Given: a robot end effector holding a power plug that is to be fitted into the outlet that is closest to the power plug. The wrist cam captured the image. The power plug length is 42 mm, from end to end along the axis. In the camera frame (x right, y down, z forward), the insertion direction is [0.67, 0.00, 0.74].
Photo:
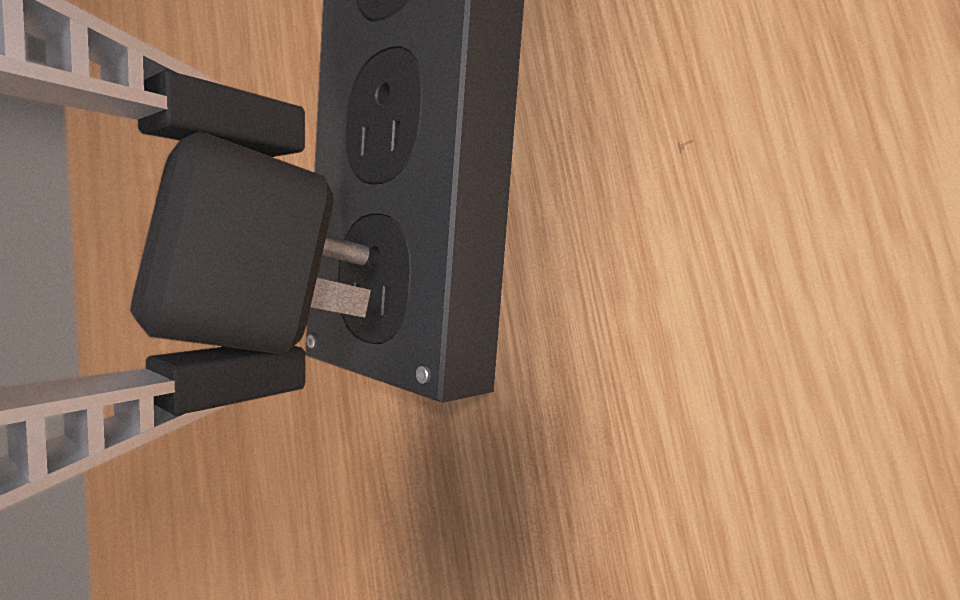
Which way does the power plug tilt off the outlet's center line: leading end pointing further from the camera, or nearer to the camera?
nearer

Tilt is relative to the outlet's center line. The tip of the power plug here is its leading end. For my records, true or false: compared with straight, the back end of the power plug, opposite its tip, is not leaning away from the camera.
False

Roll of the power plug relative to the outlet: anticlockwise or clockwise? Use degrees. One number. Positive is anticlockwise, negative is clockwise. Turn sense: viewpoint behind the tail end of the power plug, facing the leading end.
1

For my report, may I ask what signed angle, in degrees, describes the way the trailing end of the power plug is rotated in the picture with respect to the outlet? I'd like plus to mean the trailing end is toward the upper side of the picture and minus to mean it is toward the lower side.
+11°

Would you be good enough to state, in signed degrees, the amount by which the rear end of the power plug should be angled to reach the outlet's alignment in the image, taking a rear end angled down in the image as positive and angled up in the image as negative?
+11°

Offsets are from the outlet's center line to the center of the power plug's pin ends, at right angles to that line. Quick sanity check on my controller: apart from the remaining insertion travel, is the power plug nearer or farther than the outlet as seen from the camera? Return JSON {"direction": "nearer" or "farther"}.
{"direction": "nearer"}

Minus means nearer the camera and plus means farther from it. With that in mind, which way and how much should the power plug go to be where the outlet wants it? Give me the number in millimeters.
+6.8 mm

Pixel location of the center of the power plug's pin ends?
(360, 280)

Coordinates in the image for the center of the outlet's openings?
(371, 278)

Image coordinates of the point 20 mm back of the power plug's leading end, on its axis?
(275, 260)

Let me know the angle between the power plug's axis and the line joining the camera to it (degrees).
66

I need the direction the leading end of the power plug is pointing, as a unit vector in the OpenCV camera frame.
[0.77, 0.19, 0.61]

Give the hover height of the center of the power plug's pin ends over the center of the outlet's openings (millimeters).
7.9

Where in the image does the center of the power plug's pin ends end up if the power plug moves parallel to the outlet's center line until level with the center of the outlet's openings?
(387, 281)

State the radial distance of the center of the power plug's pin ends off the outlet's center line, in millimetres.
6.8
